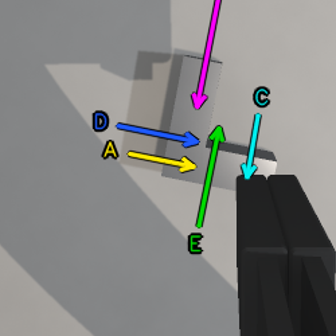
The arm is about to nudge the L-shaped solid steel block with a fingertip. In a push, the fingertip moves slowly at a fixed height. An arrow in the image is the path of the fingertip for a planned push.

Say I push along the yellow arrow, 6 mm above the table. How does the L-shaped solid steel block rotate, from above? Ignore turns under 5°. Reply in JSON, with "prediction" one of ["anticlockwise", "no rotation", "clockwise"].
{"prediction": "anticlockwise"}
